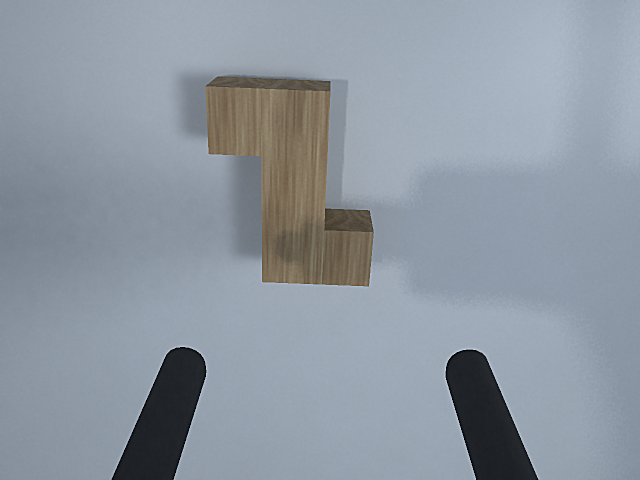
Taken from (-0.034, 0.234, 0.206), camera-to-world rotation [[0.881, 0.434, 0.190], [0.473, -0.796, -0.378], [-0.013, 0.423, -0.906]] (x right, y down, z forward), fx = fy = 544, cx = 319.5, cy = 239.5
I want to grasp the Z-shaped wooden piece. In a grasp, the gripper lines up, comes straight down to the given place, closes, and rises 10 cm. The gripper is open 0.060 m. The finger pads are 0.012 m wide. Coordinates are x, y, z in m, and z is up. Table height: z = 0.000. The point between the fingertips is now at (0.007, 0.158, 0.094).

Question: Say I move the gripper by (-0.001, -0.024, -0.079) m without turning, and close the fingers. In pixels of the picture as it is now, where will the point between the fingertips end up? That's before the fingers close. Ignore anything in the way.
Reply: (296, 281)

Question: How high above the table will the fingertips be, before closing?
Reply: 0.015 m

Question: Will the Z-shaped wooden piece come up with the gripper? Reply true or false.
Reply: false
